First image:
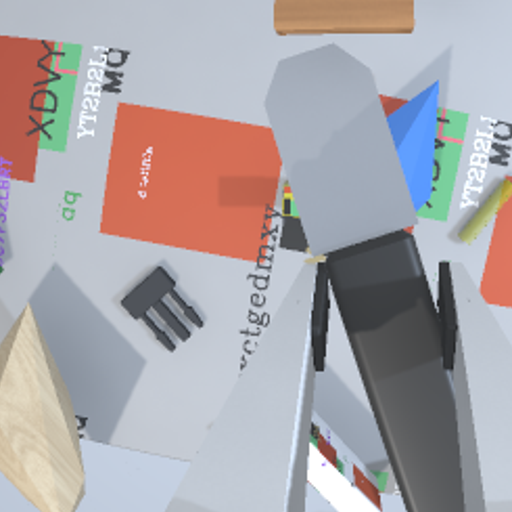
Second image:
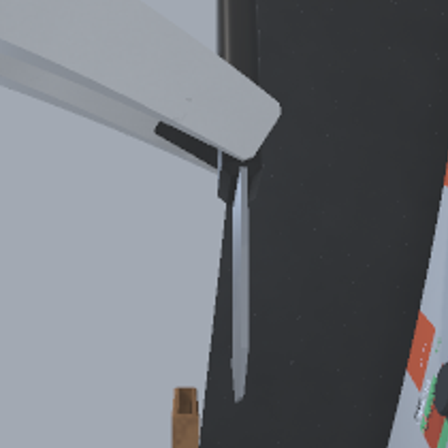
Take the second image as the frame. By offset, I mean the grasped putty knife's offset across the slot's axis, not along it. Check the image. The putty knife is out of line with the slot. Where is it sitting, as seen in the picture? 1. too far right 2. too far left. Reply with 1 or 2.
1
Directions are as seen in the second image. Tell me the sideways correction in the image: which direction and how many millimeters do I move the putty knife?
Left, 10.7 mm
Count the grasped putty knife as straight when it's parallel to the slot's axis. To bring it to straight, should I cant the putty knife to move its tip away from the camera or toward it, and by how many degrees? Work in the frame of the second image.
Tip away from the camera, 17°
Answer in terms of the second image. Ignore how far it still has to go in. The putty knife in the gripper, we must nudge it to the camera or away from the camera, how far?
Away from the camera, 8.2 mm.
